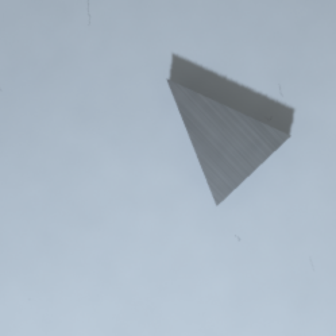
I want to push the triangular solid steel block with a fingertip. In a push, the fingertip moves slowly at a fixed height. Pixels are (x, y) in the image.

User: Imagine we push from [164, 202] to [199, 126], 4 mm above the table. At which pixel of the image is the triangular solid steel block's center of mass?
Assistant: [225, 140]

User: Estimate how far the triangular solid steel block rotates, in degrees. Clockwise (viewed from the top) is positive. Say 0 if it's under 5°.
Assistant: 19
